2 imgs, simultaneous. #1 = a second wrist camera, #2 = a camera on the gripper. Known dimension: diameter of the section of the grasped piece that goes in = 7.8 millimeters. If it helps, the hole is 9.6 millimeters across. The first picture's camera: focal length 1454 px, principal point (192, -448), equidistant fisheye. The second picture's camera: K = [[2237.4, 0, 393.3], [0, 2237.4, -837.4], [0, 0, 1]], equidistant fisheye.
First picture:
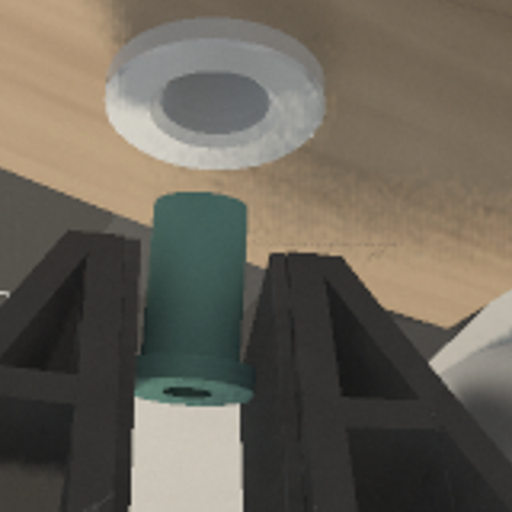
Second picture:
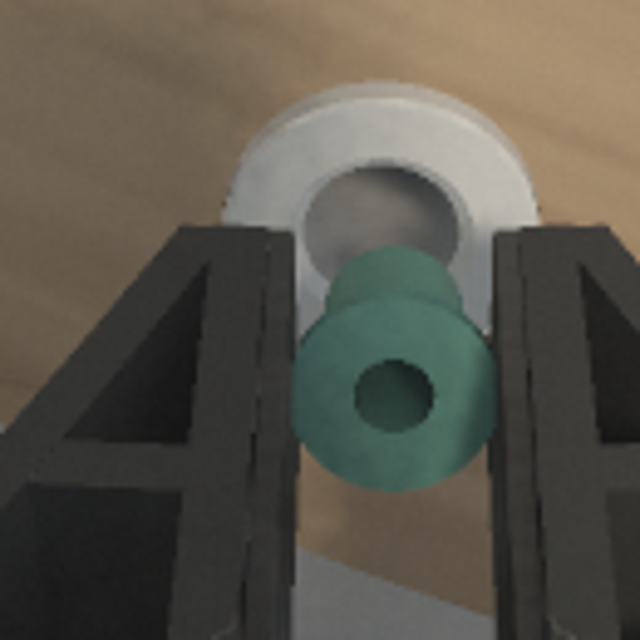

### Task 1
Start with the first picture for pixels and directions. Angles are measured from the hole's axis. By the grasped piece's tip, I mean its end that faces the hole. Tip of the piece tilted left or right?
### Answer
Right
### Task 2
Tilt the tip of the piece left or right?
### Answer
Left
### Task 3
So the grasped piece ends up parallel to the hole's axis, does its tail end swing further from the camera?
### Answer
No
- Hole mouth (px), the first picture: (214, 111)
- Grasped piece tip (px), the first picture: (201, 207)
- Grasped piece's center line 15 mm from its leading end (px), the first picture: (188, 378)
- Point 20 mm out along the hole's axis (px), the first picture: (207, 307)
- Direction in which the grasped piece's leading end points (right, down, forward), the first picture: [0.07, -0.70, 0.71]
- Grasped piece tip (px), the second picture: (393, 310)
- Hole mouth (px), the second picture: (380, 239)
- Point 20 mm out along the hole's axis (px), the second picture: (379, 409)
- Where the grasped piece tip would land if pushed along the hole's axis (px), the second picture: (393, 231)
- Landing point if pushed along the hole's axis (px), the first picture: (205, 113)
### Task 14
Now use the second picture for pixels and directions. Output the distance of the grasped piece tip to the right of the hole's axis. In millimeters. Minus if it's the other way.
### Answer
1
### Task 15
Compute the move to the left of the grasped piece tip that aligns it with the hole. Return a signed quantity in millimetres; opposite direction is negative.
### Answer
1
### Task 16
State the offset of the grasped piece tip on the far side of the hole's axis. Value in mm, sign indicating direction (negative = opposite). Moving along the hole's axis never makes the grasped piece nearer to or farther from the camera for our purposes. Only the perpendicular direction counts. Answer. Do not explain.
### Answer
-1
